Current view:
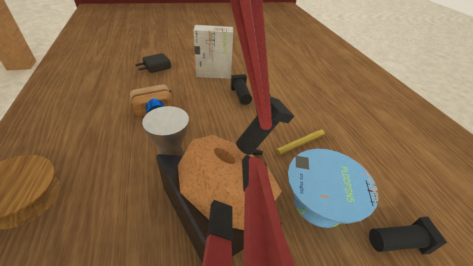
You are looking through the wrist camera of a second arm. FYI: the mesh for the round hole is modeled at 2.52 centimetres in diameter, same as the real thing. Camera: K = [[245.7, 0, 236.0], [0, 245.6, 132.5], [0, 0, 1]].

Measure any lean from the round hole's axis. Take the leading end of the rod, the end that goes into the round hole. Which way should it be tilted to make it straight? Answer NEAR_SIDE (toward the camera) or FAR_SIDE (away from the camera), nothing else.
NEAR_SIDE
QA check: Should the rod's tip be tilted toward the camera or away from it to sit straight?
The tip should be tilted 6° toward the camera.
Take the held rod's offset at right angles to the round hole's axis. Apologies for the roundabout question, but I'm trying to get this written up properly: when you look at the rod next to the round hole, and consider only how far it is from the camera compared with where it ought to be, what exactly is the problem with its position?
It's too far from the camera
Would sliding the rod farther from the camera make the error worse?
Yes
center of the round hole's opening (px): [224, 155]
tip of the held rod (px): [244, 147]
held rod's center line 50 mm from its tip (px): [273, 112]
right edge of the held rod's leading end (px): [252, 153]
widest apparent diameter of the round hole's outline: 25 px
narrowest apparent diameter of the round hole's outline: 10 px
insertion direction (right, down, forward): [-0.51, 0.80, 0.32]
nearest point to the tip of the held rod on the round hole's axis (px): [230, 146]
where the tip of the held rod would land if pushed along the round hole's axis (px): [238, 156]
